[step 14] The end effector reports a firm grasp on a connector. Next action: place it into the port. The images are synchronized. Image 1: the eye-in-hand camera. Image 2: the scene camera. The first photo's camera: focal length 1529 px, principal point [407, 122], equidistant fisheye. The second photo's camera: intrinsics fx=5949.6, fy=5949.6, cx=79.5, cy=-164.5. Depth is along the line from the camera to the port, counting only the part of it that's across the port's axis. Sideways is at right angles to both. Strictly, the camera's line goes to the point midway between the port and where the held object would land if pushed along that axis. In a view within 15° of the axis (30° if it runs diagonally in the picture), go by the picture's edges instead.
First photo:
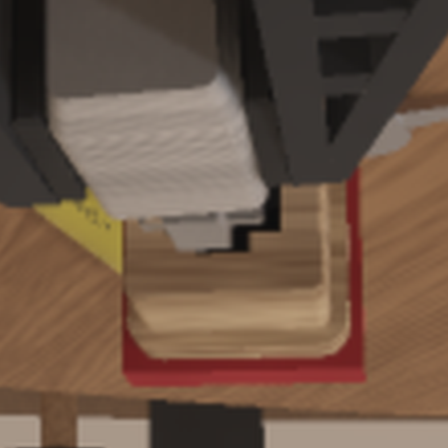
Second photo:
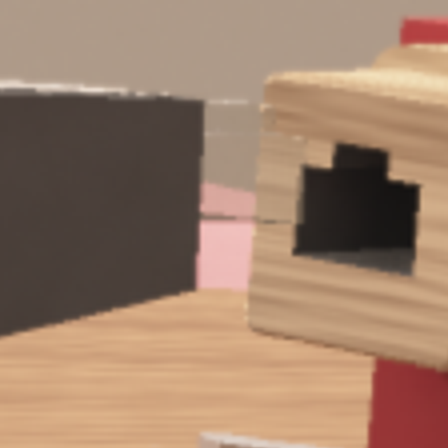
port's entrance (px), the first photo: [222, 200]
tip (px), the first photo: [202, 195]
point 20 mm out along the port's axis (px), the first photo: [200, 134]
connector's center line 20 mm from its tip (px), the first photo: [175, 133]
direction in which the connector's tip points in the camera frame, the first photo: [-0.02, 0.31, 0.95]
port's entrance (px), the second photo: [356, 219]
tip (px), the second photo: [248, 174]
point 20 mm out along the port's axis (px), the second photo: [190, 229]
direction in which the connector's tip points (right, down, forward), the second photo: [0.66, 0.07, 0.74]
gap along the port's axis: 14 mm
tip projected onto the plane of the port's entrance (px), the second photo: [365, 169]
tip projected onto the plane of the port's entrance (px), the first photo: [217, 237]

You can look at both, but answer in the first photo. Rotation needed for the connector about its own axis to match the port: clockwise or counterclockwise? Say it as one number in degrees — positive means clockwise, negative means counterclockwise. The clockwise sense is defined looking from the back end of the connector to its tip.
2.9

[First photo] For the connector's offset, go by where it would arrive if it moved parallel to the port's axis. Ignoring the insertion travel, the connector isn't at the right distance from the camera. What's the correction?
Move it farther from the camera.

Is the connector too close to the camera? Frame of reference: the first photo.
Yes.

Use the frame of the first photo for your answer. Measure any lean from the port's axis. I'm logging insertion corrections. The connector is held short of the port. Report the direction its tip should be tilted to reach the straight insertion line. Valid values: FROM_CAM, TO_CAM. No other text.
TO_CAM

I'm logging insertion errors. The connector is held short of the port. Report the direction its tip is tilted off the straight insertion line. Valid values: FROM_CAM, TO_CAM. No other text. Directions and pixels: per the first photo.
FROM_CAM
